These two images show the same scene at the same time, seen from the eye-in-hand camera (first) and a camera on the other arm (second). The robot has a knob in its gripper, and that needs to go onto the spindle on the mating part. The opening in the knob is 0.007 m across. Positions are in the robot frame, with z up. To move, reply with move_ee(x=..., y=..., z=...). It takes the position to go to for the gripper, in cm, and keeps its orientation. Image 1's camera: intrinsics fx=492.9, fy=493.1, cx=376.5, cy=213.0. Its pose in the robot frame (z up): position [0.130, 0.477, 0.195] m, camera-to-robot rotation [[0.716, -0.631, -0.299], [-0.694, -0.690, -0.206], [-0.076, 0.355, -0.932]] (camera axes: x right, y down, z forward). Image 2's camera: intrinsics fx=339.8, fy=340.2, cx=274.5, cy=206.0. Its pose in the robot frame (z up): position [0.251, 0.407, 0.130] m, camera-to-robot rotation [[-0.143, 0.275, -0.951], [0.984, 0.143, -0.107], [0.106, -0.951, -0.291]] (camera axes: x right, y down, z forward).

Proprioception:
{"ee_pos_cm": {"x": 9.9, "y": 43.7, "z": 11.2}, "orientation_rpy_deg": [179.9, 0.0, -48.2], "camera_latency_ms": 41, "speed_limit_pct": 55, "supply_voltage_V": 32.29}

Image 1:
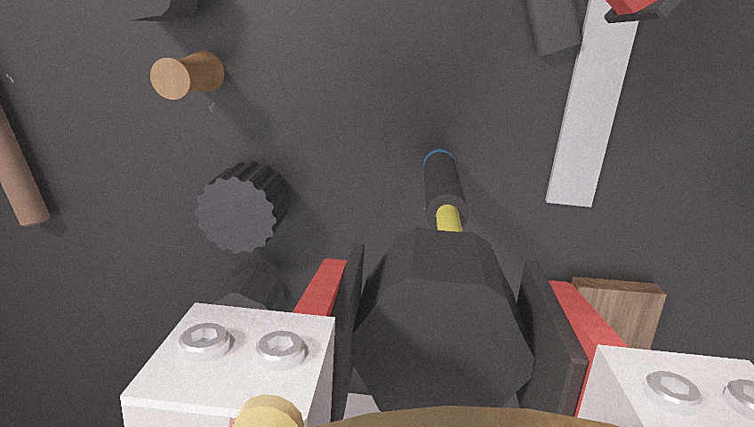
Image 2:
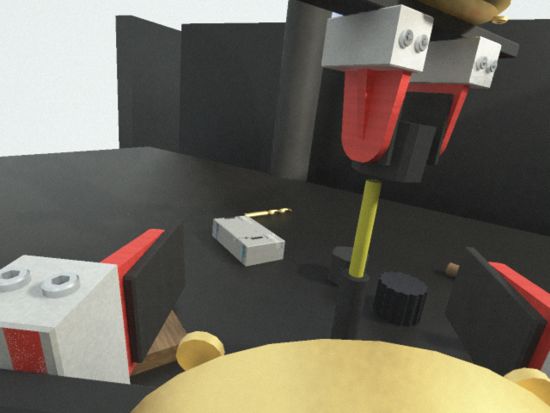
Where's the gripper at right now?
{"x": 9.9, "y": 43.7, "z": 11.2}
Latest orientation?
[179.9, 0.0, -48.2]
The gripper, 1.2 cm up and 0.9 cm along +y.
move_ee(x=9.9, y=44.6, z=12.4)
